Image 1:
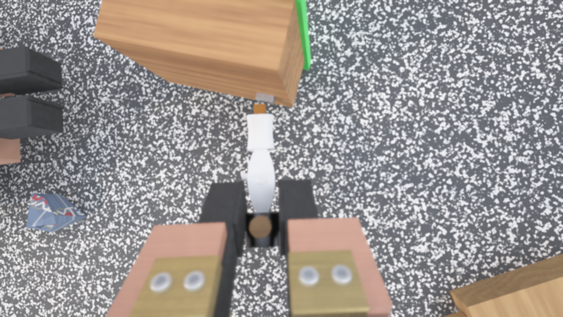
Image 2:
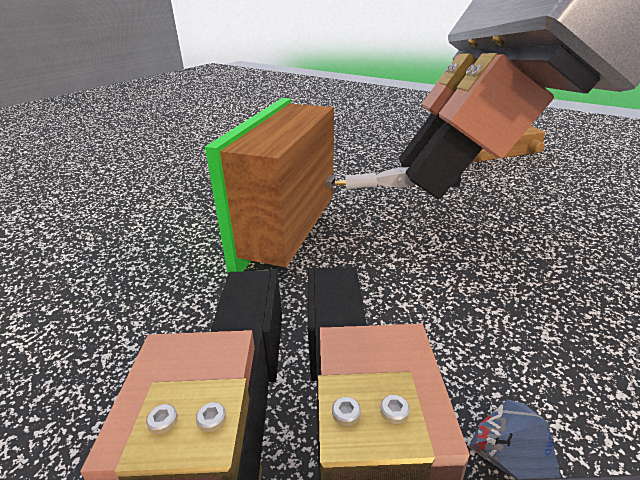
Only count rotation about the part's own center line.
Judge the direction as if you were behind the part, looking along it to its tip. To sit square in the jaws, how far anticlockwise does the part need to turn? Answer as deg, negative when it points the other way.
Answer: 0
